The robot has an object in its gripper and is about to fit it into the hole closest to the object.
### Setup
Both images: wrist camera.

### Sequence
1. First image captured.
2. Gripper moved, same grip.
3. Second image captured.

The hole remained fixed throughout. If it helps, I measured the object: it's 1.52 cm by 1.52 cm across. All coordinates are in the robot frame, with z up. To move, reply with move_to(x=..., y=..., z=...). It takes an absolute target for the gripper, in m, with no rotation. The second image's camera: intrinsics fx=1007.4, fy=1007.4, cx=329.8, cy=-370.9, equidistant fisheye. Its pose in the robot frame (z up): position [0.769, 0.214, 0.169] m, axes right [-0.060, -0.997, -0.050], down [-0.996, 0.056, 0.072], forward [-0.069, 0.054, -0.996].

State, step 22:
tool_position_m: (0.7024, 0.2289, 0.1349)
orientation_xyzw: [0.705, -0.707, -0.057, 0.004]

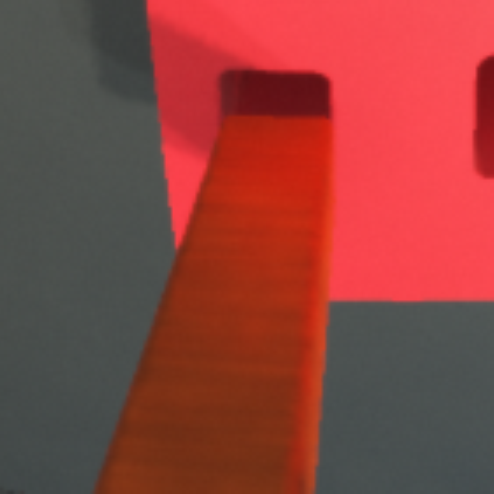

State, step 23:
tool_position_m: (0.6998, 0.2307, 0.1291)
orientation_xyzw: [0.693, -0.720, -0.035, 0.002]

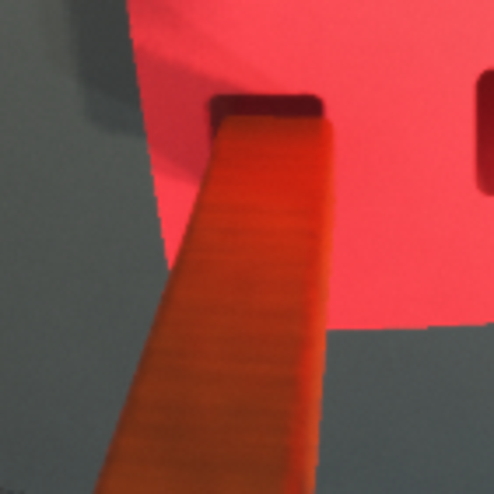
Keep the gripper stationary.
move_to(x=0.6998, y=0.2307, z=0.1291)

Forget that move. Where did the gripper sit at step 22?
(0.7024, 0.2289, 0.1349)

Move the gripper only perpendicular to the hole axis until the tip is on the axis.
move_to(x=0.7026, y=0.2319, z=0.1291)

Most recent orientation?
[0.693, -0.720, -0.035, 0.002]
